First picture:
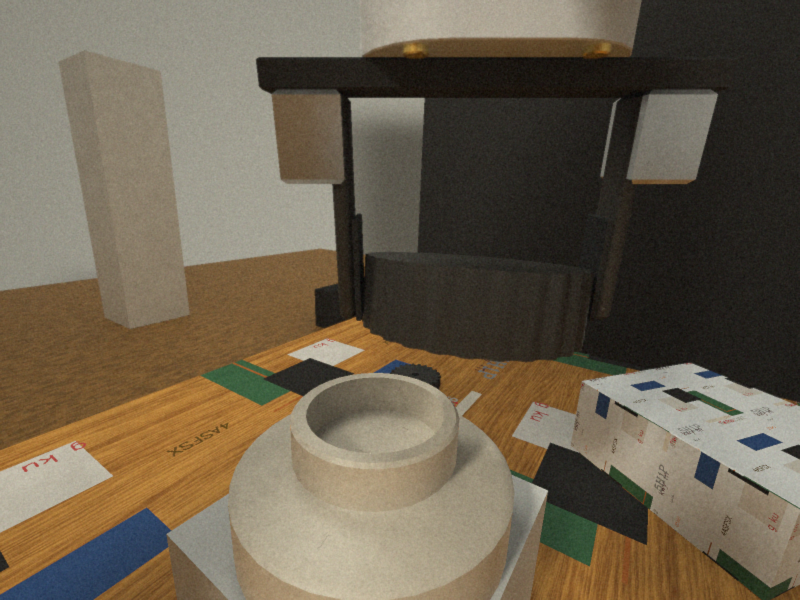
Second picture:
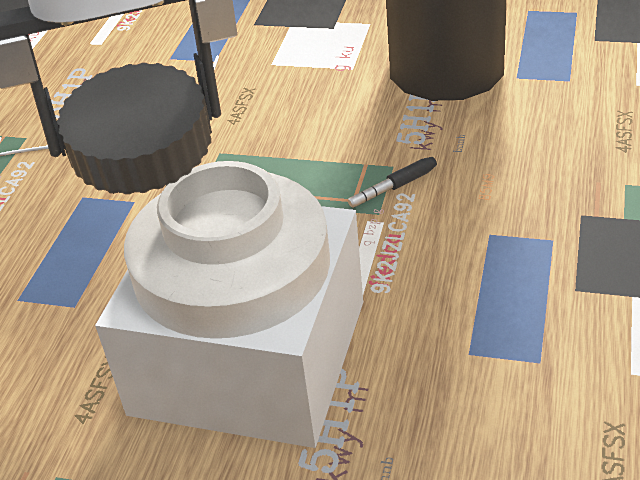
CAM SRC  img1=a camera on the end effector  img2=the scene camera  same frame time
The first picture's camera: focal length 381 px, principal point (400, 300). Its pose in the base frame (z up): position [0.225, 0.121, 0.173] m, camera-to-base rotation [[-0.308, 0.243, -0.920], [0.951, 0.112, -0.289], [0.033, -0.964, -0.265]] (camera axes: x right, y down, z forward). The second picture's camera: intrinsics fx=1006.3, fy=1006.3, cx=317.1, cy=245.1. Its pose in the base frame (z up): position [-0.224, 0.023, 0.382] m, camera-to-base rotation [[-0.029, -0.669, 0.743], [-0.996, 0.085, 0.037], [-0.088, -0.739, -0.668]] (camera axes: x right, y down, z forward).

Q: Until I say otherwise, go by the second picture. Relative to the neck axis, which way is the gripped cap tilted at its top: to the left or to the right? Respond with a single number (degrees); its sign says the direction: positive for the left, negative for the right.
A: 1.4
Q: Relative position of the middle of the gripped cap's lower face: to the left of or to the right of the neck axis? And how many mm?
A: 27 mm left
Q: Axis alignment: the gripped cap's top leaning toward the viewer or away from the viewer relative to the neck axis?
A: toward
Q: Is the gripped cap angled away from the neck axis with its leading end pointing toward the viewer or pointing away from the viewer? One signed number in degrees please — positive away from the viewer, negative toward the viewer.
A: 5.7
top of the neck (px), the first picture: (376, 408)
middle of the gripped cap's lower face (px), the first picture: (467, 326)
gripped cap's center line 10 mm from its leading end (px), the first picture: (470, 292)
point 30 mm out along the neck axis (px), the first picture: (377, 322)
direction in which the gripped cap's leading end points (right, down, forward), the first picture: [-0.07, 0.98, 0.17]
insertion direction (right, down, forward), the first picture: [-0.03, 0.96, 0.27]
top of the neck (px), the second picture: (217, 197)
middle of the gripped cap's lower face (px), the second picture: (140, 143)
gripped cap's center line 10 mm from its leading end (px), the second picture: (135, 125)
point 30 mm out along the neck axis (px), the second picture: (206, 142)
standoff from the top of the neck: 33 mm
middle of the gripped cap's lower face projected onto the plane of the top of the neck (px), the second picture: (156, 203)
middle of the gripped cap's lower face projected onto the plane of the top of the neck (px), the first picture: (459, 426)
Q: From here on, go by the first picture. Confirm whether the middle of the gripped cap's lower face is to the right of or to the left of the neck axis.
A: right
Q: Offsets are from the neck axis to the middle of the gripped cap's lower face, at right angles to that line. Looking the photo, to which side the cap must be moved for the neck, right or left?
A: Left
